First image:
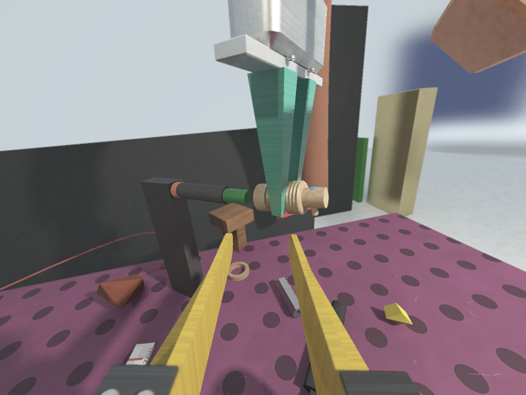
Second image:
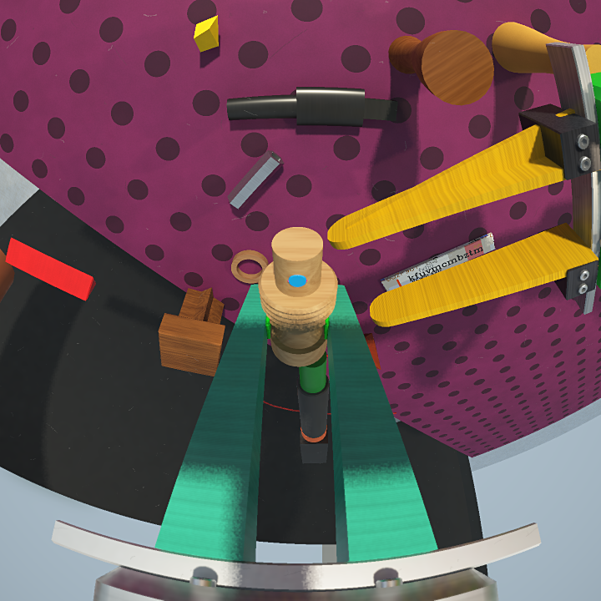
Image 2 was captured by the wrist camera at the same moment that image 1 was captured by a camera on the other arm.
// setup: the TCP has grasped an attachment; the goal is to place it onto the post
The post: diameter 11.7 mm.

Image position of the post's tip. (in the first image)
(248, 197)
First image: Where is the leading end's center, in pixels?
(260, 197)
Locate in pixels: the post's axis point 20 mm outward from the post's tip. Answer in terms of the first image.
(271, 200)
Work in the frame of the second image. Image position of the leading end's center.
(299, 342)
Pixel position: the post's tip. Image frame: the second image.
(312, 355)
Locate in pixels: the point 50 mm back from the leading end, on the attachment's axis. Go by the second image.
(297, 245)
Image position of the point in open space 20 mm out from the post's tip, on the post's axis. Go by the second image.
(311, 323)
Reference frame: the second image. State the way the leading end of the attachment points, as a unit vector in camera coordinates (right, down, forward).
[0.01, 0.62, 0.78]
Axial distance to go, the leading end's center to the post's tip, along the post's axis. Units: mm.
8 mm
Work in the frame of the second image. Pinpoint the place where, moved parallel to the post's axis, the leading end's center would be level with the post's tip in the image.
(299, 354)
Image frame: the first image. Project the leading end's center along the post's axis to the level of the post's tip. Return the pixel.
(251, 196)
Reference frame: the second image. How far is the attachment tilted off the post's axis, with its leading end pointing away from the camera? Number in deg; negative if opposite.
6
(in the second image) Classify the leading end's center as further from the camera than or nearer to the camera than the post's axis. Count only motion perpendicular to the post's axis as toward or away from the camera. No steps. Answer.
Further
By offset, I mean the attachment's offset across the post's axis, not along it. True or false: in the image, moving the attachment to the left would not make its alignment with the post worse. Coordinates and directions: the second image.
False
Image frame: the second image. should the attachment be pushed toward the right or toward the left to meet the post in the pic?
toward the right
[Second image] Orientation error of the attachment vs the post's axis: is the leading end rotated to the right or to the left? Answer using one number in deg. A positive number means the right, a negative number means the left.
-2
